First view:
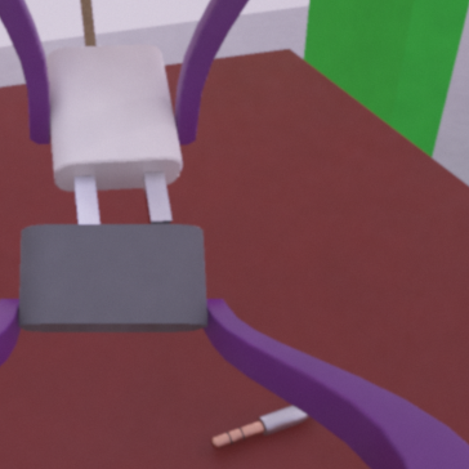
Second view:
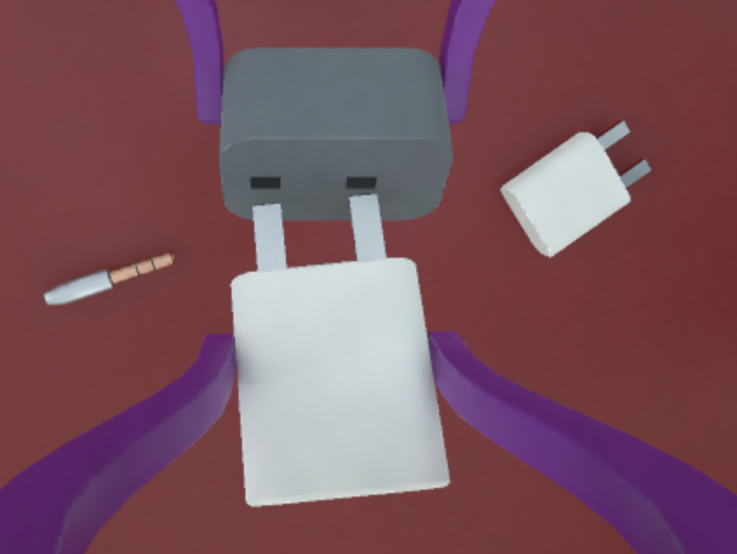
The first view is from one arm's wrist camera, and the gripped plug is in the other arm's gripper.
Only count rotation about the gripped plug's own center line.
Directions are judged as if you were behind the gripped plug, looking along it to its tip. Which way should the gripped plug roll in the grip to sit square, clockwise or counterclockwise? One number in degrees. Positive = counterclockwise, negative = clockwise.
-2

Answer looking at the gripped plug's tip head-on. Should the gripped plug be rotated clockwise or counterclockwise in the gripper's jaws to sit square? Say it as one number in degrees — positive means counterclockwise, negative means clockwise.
2

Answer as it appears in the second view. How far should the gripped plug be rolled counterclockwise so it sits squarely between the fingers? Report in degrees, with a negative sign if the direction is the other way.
-2

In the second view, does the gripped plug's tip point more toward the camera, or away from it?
Away

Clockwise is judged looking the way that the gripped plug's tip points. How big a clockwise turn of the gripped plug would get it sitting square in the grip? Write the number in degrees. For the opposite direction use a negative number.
2
